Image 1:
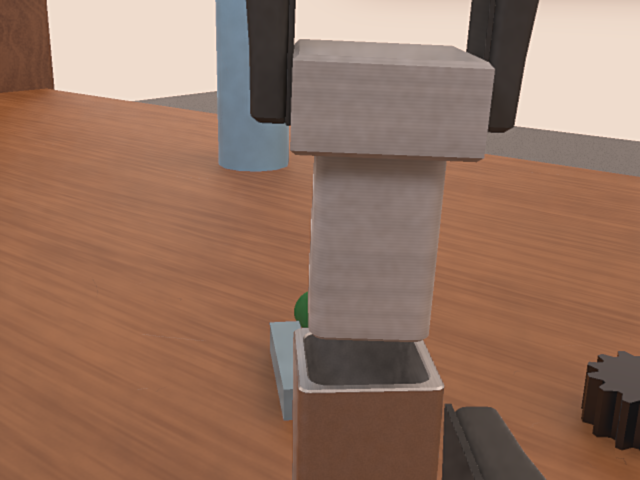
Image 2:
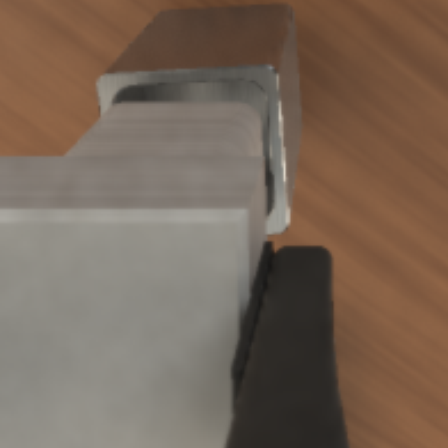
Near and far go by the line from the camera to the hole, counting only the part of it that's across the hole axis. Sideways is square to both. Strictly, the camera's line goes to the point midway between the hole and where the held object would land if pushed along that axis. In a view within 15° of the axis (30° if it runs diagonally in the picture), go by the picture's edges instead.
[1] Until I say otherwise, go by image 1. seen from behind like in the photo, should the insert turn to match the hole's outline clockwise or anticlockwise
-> anticlockwise
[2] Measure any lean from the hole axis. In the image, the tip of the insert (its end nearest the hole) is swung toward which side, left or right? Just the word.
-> left
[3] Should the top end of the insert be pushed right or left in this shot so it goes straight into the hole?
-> Left.
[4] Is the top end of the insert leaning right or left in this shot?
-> Right.
